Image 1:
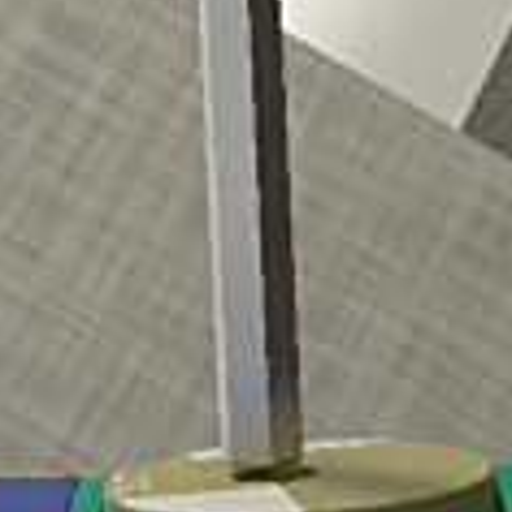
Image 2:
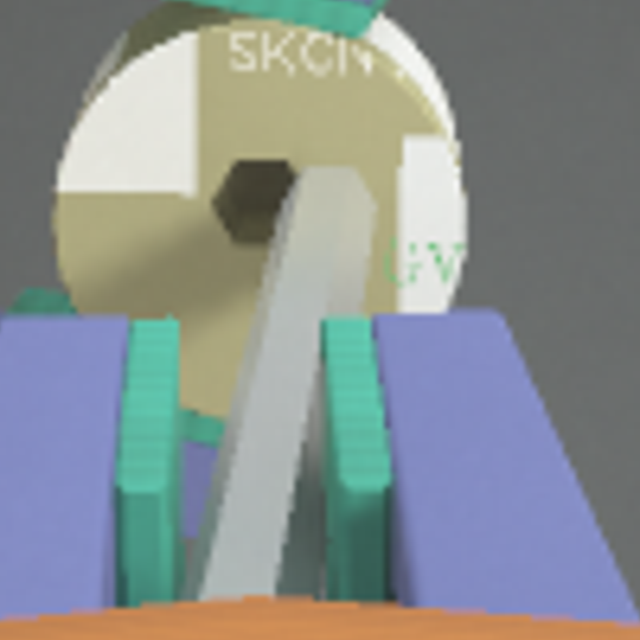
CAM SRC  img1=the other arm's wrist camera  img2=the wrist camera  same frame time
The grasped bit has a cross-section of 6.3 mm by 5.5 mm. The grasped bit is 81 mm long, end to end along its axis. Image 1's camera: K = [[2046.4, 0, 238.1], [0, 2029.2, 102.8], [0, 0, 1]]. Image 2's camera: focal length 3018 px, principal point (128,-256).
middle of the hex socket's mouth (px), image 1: (276,474)
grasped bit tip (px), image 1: (263,460)
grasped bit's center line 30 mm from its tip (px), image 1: (242,56)
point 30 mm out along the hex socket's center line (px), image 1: (251,58)
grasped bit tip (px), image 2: (329,203)
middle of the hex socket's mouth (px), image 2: (261,203)
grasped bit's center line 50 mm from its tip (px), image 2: (275,474)
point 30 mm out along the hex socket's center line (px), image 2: (244,347)
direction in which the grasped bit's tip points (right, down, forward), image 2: [0.12, -0.12, 0.98]
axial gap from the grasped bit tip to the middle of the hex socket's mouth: 0.3 mm
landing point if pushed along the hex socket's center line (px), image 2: (329,202)
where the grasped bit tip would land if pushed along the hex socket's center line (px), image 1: (263,464)
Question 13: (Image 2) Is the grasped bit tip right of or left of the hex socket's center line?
right
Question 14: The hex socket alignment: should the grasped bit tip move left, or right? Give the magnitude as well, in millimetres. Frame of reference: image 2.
left, 4.5 mm
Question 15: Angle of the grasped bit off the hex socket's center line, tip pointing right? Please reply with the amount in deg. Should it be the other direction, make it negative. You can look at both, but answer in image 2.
3
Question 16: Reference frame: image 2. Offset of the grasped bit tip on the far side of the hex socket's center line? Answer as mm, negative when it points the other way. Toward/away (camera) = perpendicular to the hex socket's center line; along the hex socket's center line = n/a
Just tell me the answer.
-0.5
